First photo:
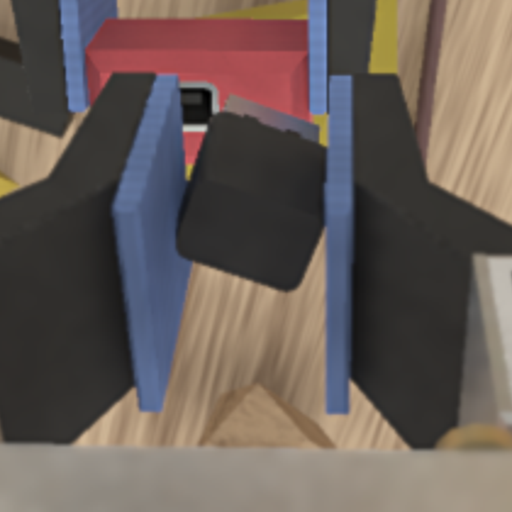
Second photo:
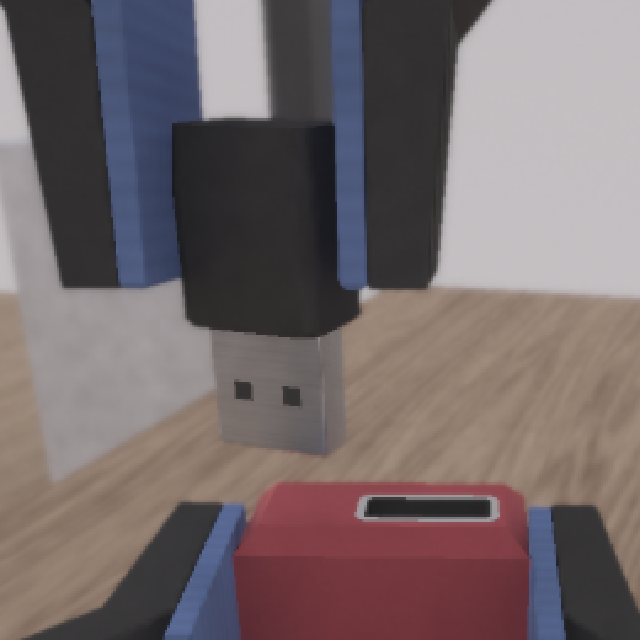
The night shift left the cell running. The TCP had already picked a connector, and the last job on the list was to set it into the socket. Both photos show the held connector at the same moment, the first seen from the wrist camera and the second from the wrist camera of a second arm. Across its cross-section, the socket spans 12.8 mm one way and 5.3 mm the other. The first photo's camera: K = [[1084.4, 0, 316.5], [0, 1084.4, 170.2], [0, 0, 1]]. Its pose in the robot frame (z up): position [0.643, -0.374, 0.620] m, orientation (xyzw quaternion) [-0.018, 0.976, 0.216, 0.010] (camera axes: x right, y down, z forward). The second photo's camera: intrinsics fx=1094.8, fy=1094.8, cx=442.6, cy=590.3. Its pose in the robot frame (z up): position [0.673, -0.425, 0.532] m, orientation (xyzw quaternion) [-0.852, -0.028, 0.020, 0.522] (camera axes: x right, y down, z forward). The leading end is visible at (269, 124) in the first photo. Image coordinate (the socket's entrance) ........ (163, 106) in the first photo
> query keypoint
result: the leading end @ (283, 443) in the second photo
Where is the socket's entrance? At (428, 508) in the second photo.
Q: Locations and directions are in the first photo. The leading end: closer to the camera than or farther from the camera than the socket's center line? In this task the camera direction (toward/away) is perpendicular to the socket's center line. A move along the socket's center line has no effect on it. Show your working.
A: The first photo: leading end at (269, 124), socket at (163, 106)
The second photo: leading end at (283, 443), socket at (428, 508)
Let g be the gap along the axis, d the offset away from the first photo's camera, and s the offset to the right in the first photo
s ≈ 13.4 mm
In the first photo it looks -3.1 mm out along the axis: 0.4 g + 0.91 d - 0.11 s = -3.1
In the second photo it looks 6.6 mm out along the axis: 0.92 g + 0.36 d + 0.14 s = 6.6
Solving: g = 7.0 mm, d = -4.9 mm
Answer: closer
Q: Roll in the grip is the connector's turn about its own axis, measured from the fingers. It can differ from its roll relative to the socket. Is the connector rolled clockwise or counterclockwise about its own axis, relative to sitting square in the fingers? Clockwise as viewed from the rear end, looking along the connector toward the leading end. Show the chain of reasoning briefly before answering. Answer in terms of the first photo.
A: Across its leading end, its midline runs from (223, 108) to (314, 140)
Square in the fingers, that would run from (220, 124) to (317, 125)
So it's rolled about 21° clockwise
Answer: clockwise
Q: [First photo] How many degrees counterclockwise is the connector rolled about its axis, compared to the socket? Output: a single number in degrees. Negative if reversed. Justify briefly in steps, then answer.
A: Across its leading end, its midline runs from (223, 108) to (314, 140)
Matched to the socket, that would run from (220, 124) to (317, 125)
So it's rolled about 21° clockwise
Answer: -21
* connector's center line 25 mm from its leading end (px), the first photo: (252, 217)
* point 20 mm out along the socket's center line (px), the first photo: (136, 171)
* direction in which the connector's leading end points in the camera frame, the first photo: [0.03, -0.42, 0.91]
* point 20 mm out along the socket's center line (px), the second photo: (425, 310)
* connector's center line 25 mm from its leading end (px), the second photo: (264, 174)
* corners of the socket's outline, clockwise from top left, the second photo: (368, 497), (490, 499), (490, 519), (363, 517)
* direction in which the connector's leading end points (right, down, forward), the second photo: [0.00, 0.89, 0.45]
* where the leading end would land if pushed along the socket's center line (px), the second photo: (288, 509)
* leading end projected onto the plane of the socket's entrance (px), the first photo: (272, 103)
